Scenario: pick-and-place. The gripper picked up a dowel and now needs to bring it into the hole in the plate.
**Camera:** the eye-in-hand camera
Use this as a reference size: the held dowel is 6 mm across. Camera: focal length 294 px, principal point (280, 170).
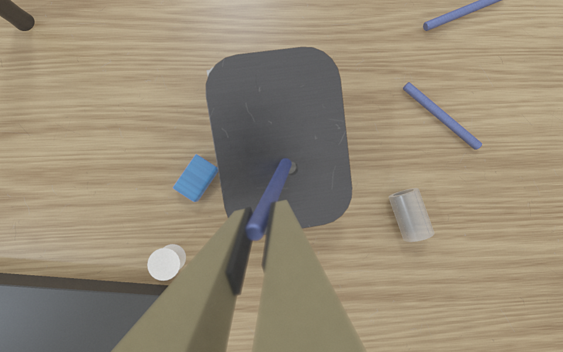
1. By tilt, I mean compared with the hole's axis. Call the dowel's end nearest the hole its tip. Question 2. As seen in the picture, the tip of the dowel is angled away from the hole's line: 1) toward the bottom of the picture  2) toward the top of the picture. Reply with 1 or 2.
2
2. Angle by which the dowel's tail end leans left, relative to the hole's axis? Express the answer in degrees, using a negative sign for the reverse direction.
16
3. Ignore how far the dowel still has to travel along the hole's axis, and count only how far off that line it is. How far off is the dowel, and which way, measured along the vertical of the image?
2.8 mm toward the top
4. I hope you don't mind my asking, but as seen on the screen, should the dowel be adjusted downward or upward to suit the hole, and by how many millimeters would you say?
Downward, 2.8 mm
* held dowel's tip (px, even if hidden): (286, 163)
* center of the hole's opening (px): (291, 168)
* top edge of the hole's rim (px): (291, 161)
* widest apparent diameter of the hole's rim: 14 px
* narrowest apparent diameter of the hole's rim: 14 px
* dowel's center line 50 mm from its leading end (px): (264, 211)
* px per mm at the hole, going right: 1.9
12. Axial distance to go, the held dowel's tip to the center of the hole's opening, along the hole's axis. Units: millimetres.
Unclear when looking along the axis: roughly 0 to 14 mm. A look from the side would settle it.
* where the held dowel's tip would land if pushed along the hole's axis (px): (285, 163)
